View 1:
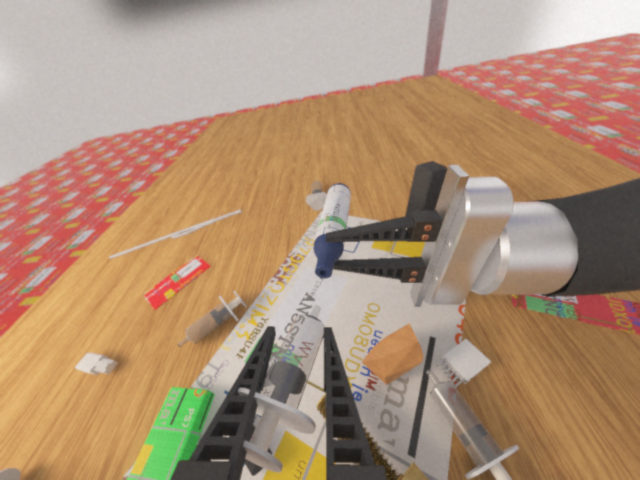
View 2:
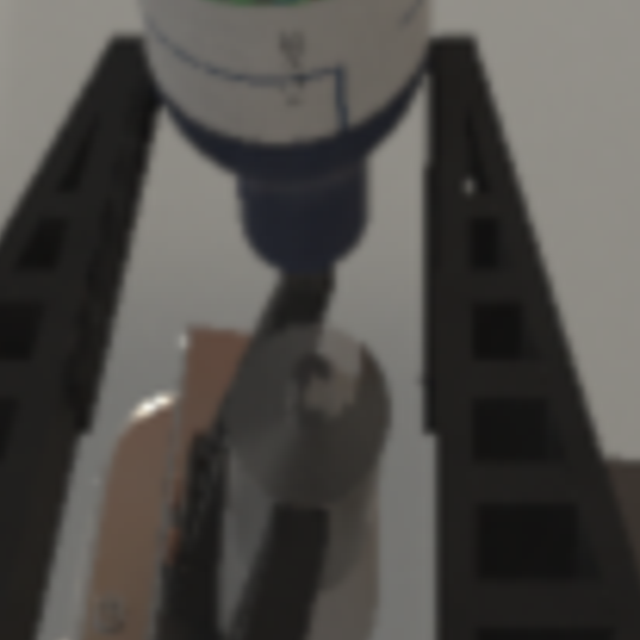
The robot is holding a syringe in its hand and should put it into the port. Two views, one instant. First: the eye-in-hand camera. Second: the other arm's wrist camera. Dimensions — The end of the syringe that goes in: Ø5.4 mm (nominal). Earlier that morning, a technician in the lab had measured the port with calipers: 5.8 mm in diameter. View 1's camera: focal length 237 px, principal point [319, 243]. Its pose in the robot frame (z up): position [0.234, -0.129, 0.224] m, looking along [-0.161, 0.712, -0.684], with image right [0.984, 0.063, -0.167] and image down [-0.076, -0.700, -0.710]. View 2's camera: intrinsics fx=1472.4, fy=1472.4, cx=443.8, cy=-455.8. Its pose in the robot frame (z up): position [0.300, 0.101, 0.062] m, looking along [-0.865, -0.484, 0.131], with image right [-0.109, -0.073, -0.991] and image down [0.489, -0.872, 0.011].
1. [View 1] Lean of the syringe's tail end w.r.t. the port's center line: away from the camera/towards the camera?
Towards
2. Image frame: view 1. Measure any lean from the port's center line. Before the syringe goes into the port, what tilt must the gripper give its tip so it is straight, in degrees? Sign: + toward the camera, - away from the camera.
+3°
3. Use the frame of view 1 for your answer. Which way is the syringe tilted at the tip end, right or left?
Right
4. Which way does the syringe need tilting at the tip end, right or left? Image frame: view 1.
Left
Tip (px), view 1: [317, 307]
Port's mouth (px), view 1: [323, 273]
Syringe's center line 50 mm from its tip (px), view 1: [281, 393]
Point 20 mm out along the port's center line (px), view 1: [318, 295]
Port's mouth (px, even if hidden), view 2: [305, 214]
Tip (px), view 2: [312, 373]
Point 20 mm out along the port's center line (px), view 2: [314, 322]
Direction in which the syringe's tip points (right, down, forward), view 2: [0.09, -0.72, -0.69]
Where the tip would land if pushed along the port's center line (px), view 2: [299, 221]
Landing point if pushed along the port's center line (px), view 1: [324, 272]
